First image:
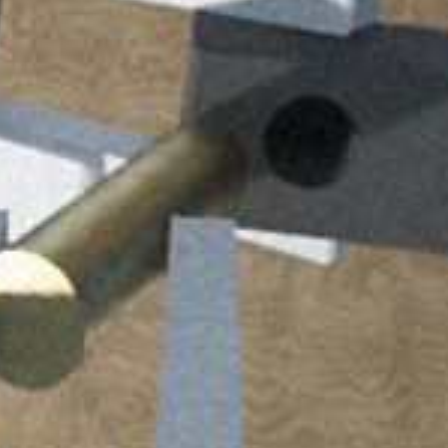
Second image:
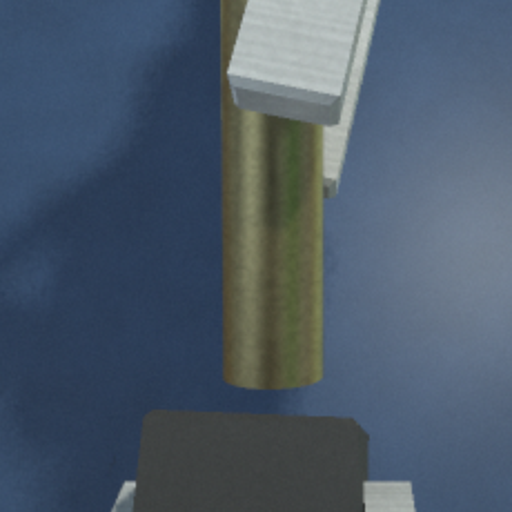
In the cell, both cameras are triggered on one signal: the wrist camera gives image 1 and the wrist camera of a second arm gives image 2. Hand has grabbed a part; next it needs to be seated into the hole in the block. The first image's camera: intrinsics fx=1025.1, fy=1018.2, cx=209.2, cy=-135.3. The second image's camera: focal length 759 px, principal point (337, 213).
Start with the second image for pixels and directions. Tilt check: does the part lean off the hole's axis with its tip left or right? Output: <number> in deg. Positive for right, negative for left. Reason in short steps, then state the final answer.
Tip at (273, 375)
20 mm back along its center line: (272, 196)
If it were straight, that would be at (284, 205)
The difference has a component of 12.1 px left
At about 8.72 px/mm, that's 12.1 / 8.72 = 1.4 mm
Its tail end leans asin(1.4 / 20) = 4° that way, so its tip points right
Answer: 4
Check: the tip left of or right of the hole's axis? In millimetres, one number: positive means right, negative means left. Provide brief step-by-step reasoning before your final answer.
Tip at (273, 375), hole at (264, 419)
Gap along the axis ≈ 4.3 mm
Pushed straight in, it lands at (270, 415)
Its miss has a component of 6.0 px right
Scale that way ≈ 8.49 px/mm
Offset = 6.0 / 8.49 = 0.7 mm
Answer: 0.7
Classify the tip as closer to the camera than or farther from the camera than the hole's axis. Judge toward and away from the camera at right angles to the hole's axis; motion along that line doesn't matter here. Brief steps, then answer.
The second image: tip at (273, 375), hole at (264, 419)
The first image: tip at (203, 164), hole at (311, 142)
Let g be the gap along the axis, d the offset away from the second image's camera, and s the offset to the right in the second image
s ≈ 0.7 mm
In the second image it looks 4.8 mm out along the axis: 1.0 g - 0.04 d = 4.8
In the first image it looks -13.0 mm across the axis (right is positive): 0.97 d - 0.24 s = -13.0
Solving: g = 4.3 mm, d = -13.2 mm
Answer: Closer
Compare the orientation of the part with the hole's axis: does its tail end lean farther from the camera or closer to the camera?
Closer
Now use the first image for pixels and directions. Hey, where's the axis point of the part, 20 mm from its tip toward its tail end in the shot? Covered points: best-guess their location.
(135, 223)
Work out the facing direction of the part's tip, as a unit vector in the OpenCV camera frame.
[0.34, -0.03, 0.94]
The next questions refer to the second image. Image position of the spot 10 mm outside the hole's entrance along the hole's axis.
(270, 340)
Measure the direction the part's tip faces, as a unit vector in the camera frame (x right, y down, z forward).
[0.00, 1.00, 0.04]
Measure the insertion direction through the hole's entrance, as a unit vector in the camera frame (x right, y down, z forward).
[-0.04, 0.95, -0.30]
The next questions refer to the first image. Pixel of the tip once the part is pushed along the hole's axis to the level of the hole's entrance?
(204, 150)
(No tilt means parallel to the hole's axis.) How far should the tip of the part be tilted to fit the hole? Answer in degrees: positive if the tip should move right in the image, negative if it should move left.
-19°
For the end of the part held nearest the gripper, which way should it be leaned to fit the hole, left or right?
right
